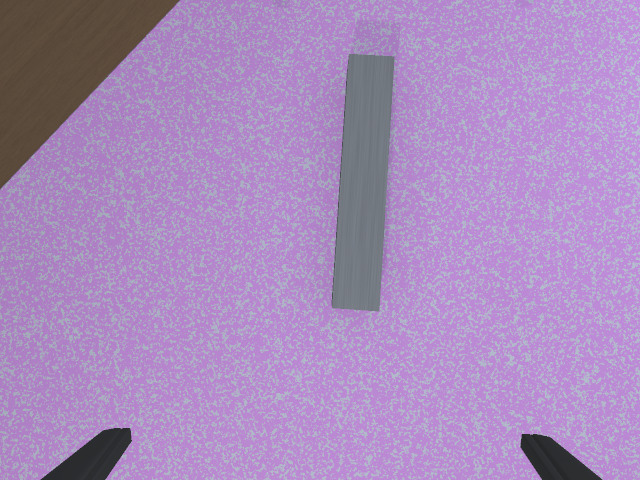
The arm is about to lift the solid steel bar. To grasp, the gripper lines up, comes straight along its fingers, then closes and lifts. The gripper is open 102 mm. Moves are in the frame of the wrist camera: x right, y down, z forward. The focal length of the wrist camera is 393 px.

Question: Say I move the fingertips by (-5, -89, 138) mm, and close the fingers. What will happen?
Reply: It's held firmly, and lifts cleanly.

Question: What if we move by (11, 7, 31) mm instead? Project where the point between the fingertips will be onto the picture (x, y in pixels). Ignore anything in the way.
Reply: (356, 411)

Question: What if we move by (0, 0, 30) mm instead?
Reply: (323, 391)
